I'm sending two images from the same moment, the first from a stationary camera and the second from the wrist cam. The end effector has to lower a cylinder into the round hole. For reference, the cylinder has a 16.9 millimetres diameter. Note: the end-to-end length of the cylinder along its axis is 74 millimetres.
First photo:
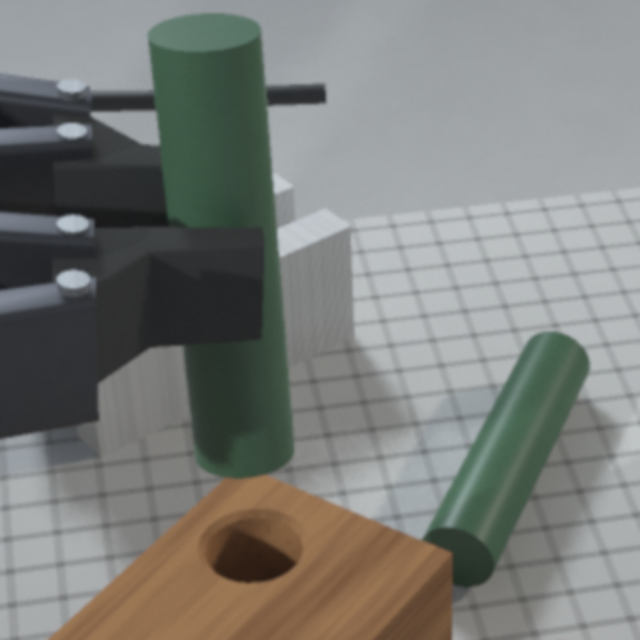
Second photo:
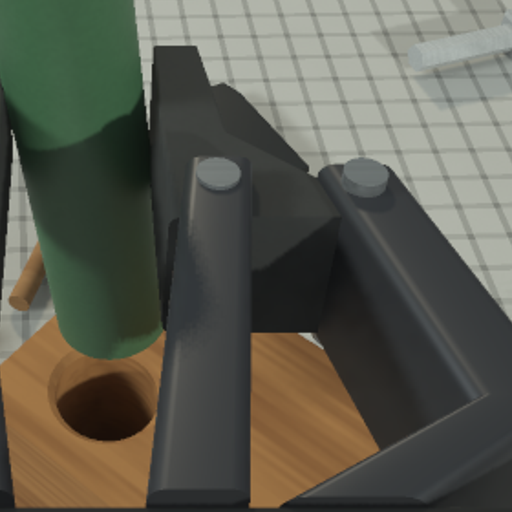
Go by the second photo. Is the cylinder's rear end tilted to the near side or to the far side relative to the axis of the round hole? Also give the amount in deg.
near side, 1°

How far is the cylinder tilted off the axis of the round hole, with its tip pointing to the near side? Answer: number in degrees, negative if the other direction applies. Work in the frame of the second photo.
-1

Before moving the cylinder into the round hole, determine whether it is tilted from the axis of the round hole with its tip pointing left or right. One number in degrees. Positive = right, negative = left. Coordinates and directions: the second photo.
8

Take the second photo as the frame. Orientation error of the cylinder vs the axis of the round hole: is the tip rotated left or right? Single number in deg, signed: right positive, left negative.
8
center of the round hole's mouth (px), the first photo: (253, 545)
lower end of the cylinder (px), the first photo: (245, 452)
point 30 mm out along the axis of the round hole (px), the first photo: (242, 413)
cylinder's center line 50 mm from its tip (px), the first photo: (218, 180)
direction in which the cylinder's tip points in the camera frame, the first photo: [0.00, 0.85, 0.53]
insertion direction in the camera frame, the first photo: [-0.03, 0.76, 0.65]
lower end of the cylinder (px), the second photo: (112, 312)
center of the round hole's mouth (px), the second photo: (107, 391)
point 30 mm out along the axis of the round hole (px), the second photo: (115, 276)
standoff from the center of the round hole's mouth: 21 mm
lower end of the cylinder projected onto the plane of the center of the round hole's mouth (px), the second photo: (106, 391)
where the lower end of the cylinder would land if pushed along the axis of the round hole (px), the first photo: (253, 545)
